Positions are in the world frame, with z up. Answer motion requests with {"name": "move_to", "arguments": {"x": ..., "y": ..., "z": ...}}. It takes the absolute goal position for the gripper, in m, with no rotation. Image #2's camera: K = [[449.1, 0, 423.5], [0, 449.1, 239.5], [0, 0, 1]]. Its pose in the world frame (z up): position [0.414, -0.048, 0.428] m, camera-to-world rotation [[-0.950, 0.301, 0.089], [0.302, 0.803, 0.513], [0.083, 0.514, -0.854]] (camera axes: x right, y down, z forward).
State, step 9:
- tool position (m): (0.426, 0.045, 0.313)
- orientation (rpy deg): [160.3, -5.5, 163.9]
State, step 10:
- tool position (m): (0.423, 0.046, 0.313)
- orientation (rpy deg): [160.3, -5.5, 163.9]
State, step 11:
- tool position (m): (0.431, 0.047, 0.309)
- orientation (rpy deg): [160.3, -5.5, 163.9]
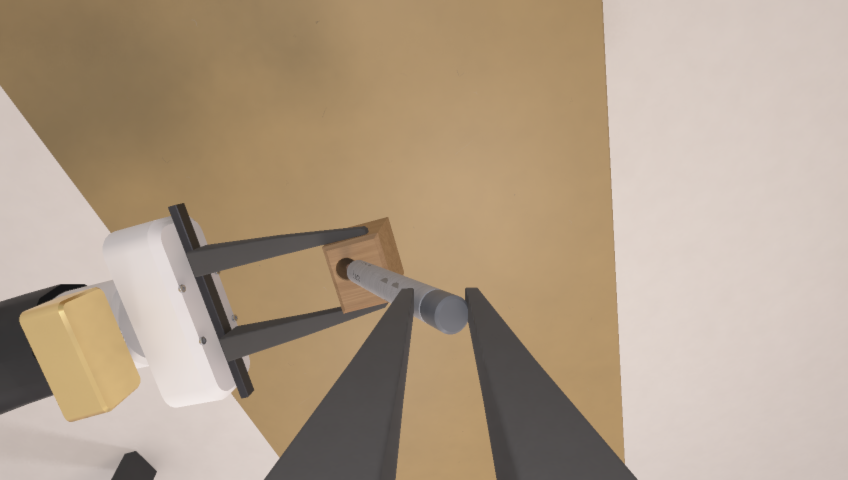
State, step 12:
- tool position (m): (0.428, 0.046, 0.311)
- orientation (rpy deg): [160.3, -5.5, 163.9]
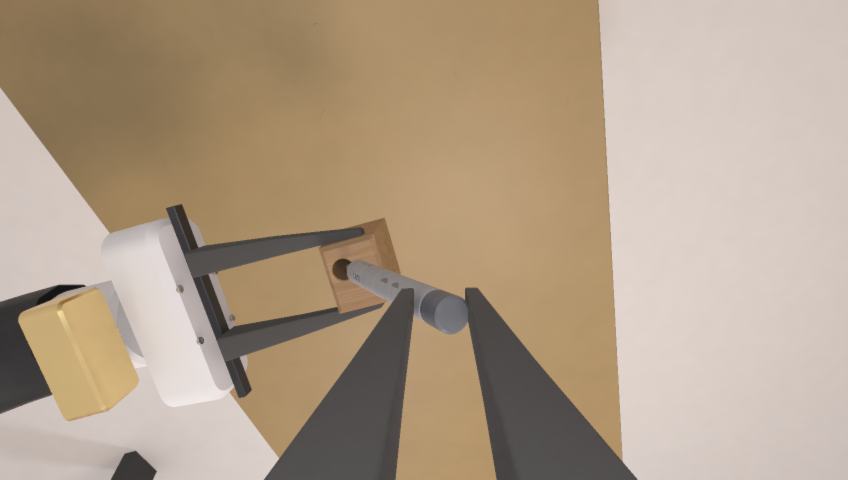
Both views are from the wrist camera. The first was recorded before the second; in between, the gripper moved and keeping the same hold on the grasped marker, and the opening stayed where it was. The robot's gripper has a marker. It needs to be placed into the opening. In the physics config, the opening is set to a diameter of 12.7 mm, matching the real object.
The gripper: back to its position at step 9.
{"name": "move_to", "arguments": {"x": 0.426, "y": 0.045, "z": 0.313}}
